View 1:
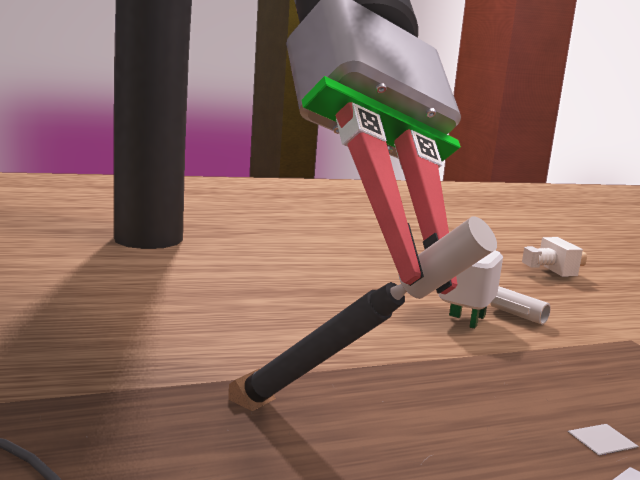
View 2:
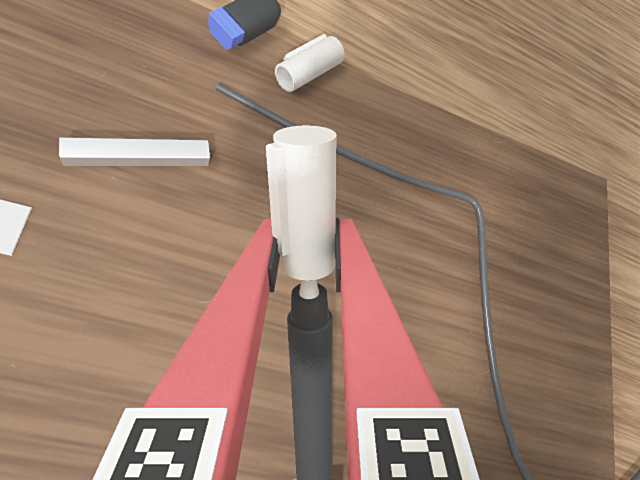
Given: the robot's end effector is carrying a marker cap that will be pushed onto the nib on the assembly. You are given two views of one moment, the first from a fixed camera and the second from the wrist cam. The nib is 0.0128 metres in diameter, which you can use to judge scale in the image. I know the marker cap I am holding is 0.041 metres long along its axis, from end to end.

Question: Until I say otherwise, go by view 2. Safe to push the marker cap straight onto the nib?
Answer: Yes. It's lined up and straight, so push it straight on.
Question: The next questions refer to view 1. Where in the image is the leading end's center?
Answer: x=412, y=282
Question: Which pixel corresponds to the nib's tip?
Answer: x=405, y=286
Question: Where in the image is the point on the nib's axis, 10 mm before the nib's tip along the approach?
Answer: x=421, y=275
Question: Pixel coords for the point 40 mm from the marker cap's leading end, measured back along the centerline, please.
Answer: x=480, y=235
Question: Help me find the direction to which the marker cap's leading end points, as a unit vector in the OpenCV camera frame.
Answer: [-0.61, 0.51, 0.60]
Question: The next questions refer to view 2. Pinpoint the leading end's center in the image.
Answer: x=308, y=265
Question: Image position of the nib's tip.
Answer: x=308, y=276
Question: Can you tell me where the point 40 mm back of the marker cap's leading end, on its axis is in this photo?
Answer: x=305, y=139
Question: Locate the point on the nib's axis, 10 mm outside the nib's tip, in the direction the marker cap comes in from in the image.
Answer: x=308, y=248
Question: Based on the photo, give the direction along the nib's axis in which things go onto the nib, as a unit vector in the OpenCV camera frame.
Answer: [0.00, 0.86, 0.51]
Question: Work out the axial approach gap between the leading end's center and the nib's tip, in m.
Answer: 0.004 m
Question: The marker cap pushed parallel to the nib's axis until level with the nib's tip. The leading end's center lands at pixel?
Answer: x=308, y=276
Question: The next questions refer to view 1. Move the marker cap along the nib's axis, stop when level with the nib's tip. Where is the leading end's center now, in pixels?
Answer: x=405, y=286
